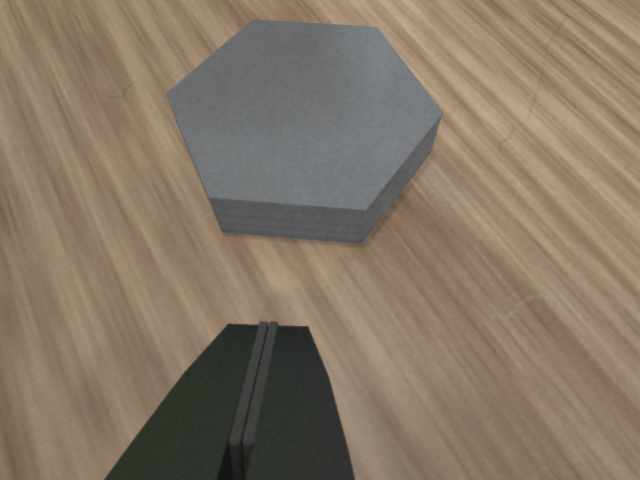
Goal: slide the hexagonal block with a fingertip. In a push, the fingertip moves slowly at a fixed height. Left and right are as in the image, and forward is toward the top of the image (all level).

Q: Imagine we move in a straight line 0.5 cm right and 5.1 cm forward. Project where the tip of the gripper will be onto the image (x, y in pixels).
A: (303, 121)

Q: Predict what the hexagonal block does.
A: It slides along with almost no turn.
